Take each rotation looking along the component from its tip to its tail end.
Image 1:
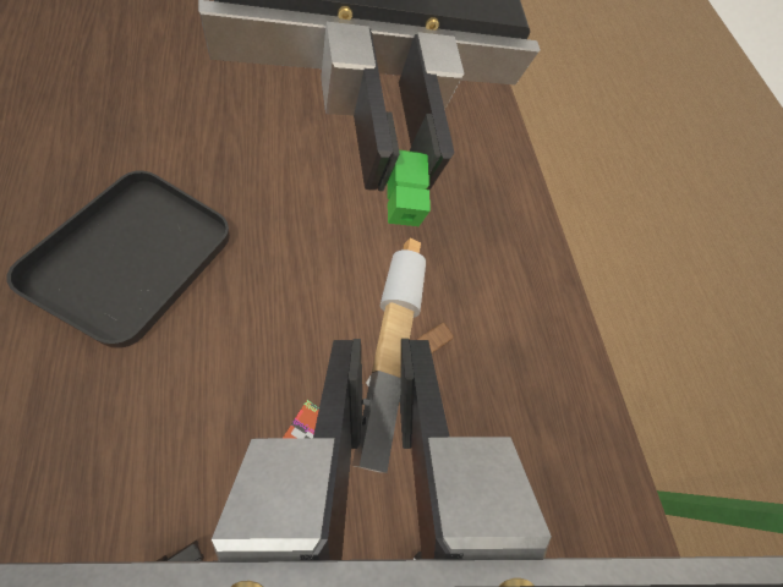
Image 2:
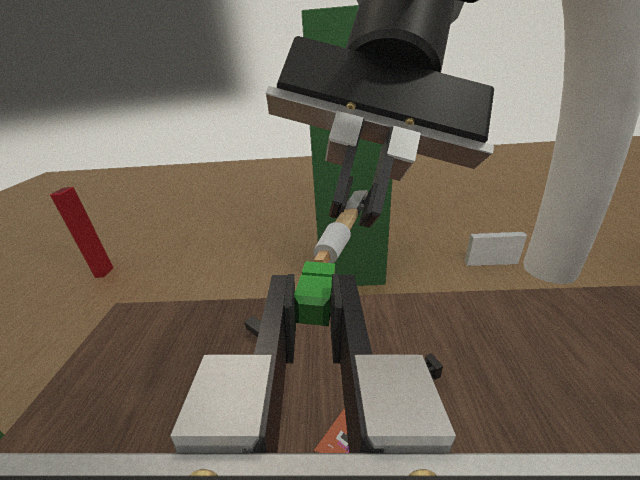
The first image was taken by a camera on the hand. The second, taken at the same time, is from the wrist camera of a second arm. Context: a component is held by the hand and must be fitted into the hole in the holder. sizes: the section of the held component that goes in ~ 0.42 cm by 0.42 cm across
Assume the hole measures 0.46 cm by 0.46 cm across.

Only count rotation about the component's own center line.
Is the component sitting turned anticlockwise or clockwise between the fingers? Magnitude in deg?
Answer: 26.4° anticlockwise
